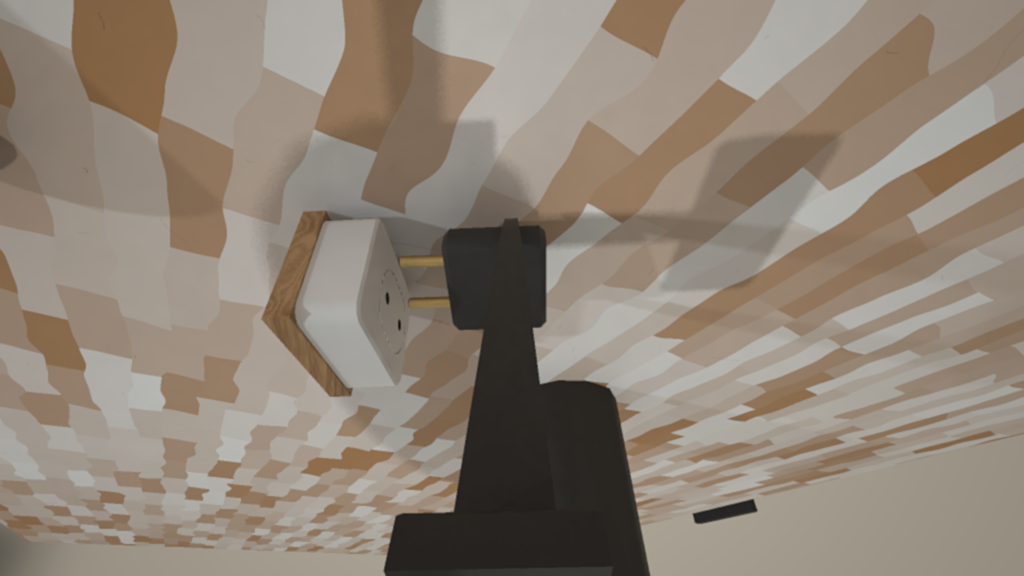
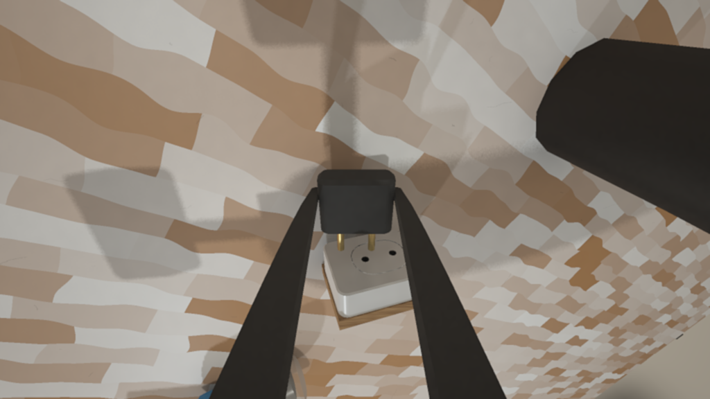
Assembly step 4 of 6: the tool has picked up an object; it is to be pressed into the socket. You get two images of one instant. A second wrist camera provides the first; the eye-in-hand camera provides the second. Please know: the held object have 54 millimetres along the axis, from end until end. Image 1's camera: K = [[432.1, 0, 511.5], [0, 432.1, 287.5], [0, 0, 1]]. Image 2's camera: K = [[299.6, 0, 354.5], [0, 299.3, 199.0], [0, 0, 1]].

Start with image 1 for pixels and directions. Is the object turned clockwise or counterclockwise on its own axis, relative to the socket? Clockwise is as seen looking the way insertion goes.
clockwise
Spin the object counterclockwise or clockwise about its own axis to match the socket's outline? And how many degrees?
counterclockwise, 18°
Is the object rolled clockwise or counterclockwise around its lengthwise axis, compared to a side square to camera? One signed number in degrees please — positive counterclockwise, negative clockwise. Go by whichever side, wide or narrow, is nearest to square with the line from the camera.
+33
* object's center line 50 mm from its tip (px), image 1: (535, 278)
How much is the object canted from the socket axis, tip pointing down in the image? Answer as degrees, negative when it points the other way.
-1
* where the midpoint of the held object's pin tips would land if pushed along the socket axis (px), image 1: (385, 284)
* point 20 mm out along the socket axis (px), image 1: (442, 309)
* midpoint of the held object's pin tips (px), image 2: (356, 249)
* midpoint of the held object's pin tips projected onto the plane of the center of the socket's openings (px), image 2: (356, 258)
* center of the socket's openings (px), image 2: (379, 256)
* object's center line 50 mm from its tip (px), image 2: (356, 180)
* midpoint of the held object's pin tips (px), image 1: (404, 283)
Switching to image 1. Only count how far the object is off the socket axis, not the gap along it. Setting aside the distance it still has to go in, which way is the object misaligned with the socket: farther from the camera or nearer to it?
Nearer
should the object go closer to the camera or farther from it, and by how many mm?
farther from the camera, 9.9 mm
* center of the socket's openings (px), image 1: (393, 312)
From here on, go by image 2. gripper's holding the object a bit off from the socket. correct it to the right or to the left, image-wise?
to the right
